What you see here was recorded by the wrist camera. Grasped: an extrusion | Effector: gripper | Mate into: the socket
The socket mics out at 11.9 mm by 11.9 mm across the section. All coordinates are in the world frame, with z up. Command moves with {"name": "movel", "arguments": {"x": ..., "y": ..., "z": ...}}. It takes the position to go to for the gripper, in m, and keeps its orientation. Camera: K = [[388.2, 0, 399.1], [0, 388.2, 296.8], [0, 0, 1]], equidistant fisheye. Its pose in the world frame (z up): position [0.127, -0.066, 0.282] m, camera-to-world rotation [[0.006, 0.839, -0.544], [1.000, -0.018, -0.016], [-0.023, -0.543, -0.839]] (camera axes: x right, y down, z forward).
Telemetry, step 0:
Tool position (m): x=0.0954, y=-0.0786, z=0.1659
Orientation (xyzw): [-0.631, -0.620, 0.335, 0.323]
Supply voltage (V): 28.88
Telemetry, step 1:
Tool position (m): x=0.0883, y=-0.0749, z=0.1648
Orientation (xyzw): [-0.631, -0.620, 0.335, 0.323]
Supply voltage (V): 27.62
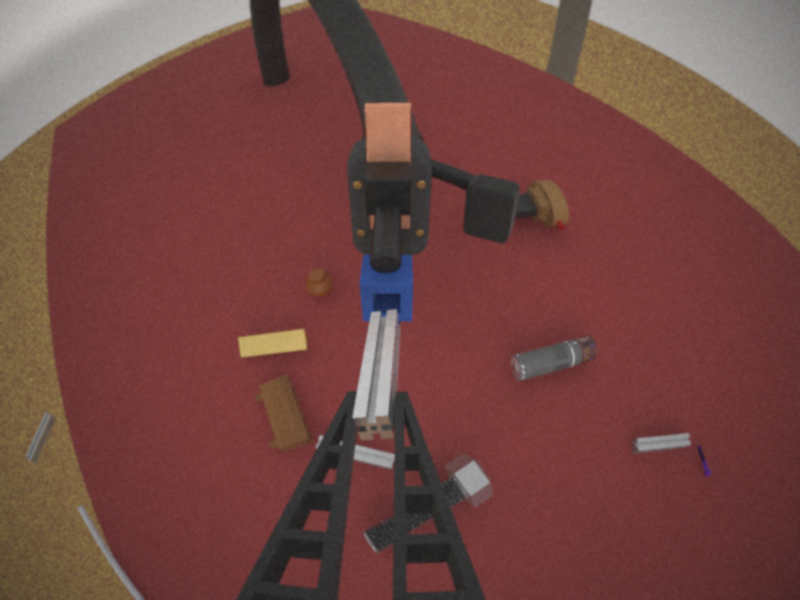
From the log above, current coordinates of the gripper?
x=0.0883, y=-0.0749, z=0.1648

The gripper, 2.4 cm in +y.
{"name": "movel", "arguments": {"x": 0.0883, "y": -0.0509, "z": 0.1648}}
